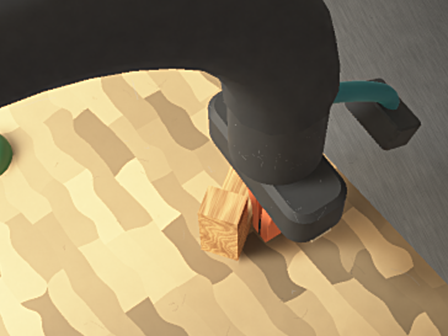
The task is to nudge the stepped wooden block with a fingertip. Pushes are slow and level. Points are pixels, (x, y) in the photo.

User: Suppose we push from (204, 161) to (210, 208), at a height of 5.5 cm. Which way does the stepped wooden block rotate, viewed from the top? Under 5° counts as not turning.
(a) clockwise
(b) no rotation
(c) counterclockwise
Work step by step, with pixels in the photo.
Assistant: In the photo, it goes mostly down.
The center of mass is at (230, 213). Projected to the push's height, it's at (229, 196).
The push's line passes left of the center of mass.
Pushing down, left of the center of mass, turns it counterclockwise.
Answer: c
